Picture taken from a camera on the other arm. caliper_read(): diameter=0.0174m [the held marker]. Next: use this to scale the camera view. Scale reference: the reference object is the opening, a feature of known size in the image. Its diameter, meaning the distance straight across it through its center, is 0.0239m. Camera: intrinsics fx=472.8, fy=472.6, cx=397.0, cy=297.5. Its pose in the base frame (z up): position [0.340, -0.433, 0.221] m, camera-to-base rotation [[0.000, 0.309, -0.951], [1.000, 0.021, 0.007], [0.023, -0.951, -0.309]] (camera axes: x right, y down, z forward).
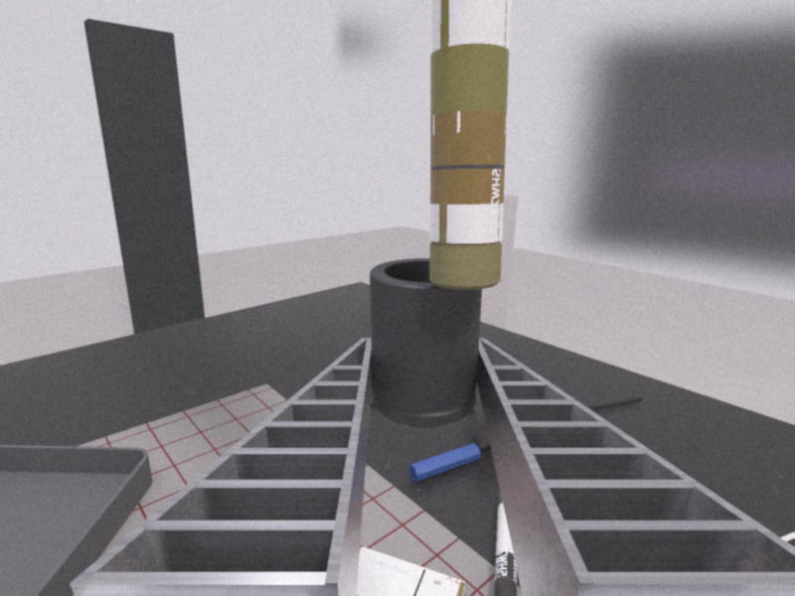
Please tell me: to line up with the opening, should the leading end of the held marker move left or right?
Left

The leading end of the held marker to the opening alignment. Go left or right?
Left

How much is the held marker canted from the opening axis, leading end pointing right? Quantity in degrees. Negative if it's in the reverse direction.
1

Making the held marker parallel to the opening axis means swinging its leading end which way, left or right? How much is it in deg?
Left, 1°

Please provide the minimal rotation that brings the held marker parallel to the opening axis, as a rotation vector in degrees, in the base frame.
[-1, 5, 0]

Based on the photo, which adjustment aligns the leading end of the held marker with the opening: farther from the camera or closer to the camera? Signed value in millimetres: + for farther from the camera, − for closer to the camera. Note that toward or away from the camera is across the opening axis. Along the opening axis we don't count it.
15.6

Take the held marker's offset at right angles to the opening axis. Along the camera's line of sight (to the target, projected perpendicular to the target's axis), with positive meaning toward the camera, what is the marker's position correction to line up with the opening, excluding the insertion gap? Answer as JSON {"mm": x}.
{"mm": -15.6}

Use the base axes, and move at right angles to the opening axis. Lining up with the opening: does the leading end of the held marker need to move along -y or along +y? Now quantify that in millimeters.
-y, 8.7 mm

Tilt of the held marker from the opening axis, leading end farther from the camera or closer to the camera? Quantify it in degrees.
Closer, 5°

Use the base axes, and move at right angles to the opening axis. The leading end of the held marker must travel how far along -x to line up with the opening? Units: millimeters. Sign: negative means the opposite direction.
16.6

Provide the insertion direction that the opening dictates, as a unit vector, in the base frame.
[0.00, 0.02, -1.00]

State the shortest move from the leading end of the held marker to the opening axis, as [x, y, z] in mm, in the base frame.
[-16.6, -8.7, -0.2]
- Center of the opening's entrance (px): (425, 270)
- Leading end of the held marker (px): (464, 283)
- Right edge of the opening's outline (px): (468, 271)
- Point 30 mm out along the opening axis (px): (428, 160)
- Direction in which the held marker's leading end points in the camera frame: [0.01, 0.97, 0.23]
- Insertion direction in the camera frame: [0.00, 0.95, 0.31]
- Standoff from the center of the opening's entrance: 1.2 mm
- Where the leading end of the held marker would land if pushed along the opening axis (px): (464, 287)
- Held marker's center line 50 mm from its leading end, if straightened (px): (474, 61)
